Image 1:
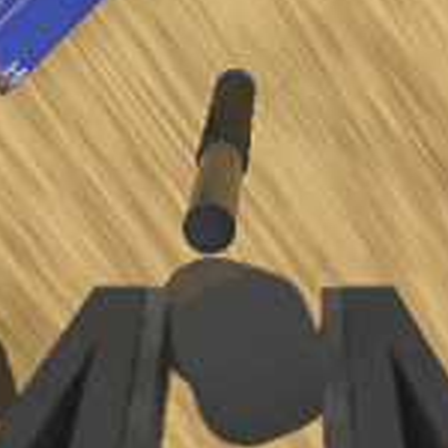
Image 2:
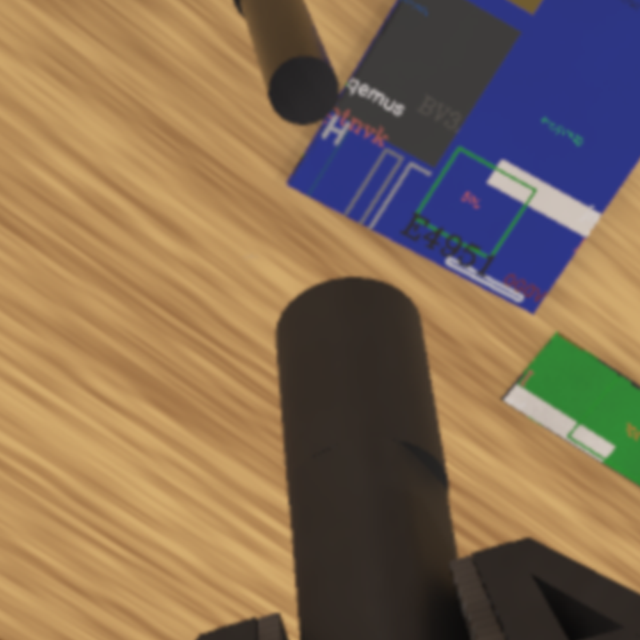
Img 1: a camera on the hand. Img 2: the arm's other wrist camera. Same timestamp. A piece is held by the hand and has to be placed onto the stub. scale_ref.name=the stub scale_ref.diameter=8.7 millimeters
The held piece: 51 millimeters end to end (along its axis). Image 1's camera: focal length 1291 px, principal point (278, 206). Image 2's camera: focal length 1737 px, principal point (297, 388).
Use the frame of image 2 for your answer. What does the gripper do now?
Swing the piece's rear end 7° right and 15° closer to the camera, pivoting on its leading end. Shift the piece 3.6 mm right and 5.2 mm closer to the camera. Then slide it straight on.
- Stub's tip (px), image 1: (209, 229)
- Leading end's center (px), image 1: (212, 314)
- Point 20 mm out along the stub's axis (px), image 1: (202, 266)
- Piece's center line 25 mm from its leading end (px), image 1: (229, 332)
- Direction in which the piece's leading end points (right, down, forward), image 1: [-0.12, 0.01, 0.99]
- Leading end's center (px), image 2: (348, 330)
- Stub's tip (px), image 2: (303, 90)
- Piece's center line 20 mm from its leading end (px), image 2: (367, 487)
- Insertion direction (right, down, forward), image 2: [-0.10, -0.45, 0.89]
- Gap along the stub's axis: 55.5 mm
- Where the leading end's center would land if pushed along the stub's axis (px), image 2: (288, 139)
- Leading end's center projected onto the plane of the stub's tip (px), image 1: (229, 197)
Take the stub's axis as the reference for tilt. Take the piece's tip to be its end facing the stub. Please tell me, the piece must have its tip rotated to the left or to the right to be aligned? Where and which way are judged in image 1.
To the right.
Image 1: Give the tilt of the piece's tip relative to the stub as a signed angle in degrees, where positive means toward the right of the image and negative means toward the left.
-4°
